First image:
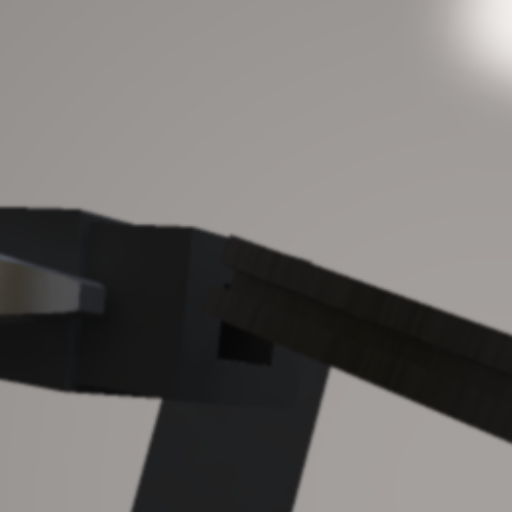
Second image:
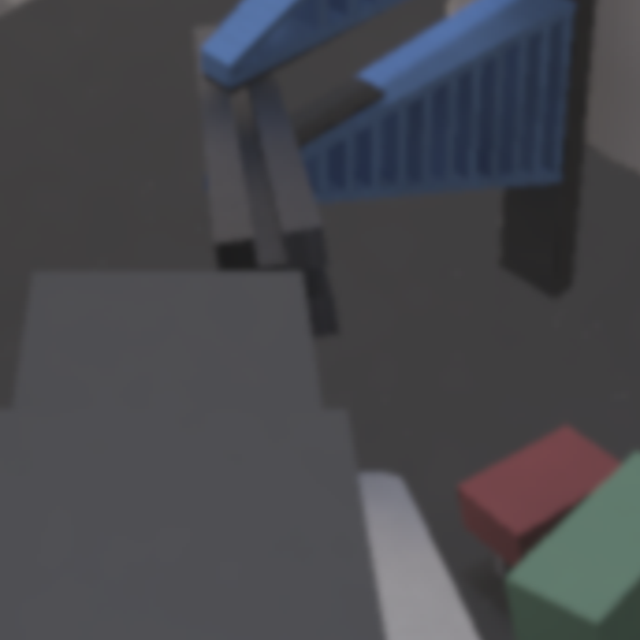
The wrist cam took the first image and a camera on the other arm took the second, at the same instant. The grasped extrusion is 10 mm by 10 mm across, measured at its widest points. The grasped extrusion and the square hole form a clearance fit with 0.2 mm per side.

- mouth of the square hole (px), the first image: (248, 326)
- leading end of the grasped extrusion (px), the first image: (244, 286)
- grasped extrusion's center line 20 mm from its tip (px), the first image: (361, 332)
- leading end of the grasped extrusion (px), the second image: (276, 288)
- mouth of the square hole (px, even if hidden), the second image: (167, 389)
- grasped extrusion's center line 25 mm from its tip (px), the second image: (260, 209)
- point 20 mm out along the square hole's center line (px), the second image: (167, 268)
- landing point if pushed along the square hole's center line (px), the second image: (283, 343)
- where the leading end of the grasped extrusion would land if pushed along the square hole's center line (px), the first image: (196, 282)

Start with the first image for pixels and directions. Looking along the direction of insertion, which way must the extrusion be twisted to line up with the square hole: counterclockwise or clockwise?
counterclockwise

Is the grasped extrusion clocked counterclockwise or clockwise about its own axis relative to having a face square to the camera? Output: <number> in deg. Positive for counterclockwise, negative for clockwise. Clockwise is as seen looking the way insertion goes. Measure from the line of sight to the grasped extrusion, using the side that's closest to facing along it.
-2.7

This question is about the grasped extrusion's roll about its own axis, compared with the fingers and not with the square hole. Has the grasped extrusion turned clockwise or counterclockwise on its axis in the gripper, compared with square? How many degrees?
6.9° clockwise

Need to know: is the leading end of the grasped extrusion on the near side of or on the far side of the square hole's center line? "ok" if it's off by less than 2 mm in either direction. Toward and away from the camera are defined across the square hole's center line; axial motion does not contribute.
near side

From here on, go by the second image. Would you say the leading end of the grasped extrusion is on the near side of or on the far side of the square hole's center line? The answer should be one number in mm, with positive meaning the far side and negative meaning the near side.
-3.9

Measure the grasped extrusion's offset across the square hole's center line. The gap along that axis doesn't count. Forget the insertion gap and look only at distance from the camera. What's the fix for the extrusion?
Move it away from the camera.
